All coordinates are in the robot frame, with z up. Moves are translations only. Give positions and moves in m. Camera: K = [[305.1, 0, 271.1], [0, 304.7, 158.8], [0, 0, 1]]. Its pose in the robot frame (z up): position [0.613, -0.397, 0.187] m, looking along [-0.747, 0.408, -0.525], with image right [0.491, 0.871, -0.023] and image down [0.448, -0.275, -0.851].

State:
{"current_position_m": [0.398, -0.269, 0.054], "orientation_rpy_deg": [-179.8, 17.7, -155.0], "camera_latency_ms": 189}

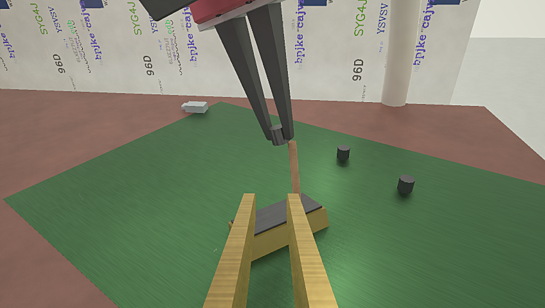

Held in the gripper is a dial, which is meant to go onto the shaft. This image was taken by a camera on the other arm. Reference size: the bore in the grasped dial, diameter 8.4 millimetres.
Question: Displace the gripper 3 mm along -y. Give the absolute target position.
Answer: [0.398, -0.272, 0.054]
